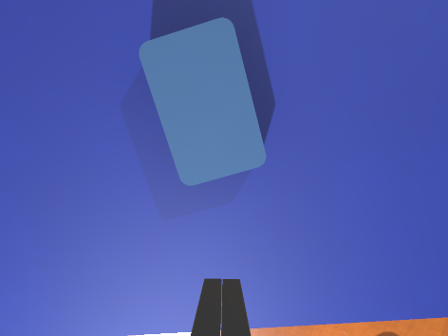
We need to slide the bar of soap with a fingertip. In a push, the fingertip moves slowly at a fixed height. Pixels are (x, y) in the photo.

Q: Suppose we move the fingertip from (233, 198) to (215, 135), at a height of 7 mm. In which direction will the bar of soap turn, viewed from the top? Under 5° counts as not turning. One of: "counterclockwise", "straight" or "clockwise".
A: straight
